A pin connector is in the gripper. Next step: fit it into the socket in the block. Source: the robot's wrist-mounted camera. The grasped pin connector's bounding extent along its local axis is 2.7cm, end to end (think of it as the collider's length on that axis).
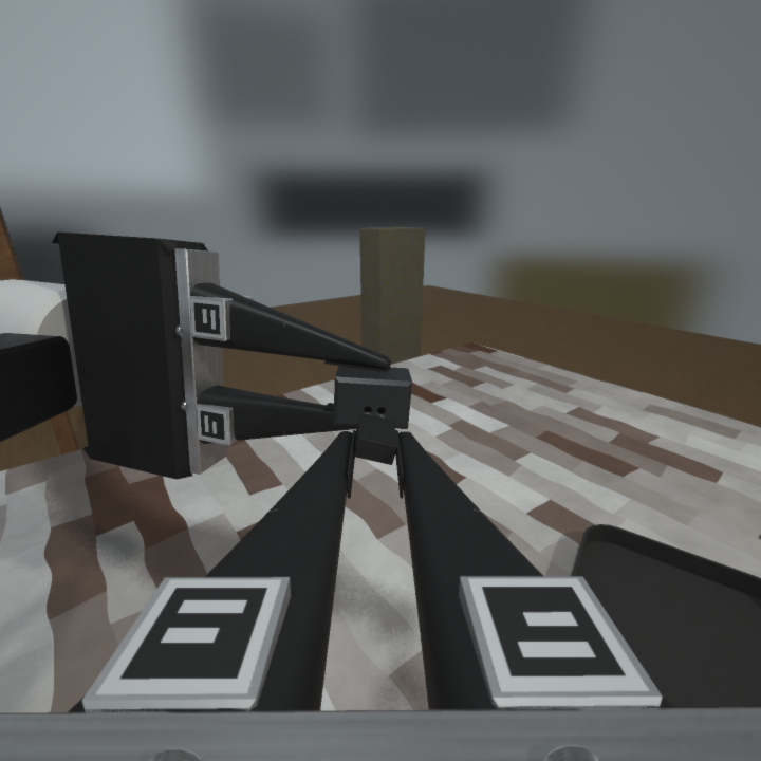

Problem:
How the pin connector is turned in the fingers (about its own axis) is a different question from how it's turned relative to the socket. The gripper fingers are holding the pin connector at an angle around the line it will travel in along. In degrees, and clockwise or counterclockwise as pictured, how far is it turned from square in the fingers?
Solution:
14 degrees, clockwise
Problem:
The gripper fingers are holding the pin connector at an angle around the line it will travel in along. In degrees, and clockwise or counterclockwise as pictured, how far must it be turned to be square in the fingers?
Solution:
14 degrees, counterclockwise
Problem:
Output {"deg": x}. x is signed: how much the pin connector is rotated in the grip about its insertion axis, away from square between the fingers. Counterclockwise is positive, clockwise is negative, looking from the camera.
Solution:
{"deg": -14}
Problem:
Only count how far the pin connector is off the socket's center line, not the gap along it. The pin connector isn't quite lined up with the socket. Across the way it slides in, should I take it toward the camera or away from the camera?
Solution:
away
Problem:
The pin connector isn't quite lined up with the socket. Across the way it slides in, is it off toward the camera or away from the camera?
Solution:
toward
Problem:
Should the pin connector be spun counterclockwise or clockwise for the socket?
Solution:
Counterclockwise
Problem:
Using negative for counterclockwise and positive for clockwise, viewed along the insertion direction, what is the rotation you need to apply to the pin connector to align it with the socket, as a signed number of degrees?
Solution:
-11°
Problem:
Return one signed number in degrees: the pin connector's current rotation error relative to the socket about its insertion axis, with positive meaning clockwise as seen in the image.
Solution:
11
